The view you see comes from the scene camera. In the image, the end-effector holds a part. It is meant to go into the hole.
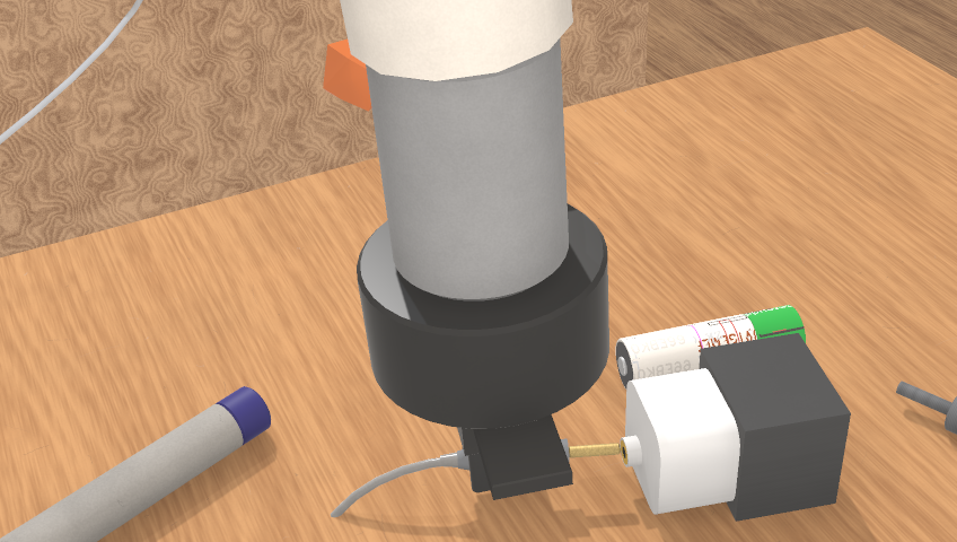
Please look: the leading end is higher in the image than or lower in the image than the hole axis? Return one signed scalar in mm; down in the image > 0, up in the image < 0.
-1.5

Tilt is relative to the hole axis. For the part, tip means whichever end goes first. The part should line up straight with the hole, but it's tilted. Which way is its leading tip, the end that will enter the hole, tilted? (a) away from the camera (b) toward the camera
b

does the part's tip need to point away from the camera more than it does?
yes

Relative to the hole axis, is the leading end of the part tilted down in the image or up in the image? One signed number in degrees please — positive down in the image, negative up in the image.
6

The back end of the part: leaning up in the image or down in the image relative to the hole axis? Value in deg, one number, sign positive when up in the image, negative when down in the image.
6
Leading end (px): (619, 448)
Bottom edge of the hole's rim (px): (625, 458)
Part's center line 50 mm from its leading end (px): (475, 458)
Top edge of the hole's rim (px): (623, 446)
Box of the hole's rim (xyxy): [622, 446, 625, 458]
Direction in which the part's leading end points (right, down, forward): [1.00, -0.07, 0.02]
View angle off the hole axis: 77°
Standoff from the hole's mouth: 1.5 mm
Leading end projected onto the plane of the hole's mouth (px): (624, 447)
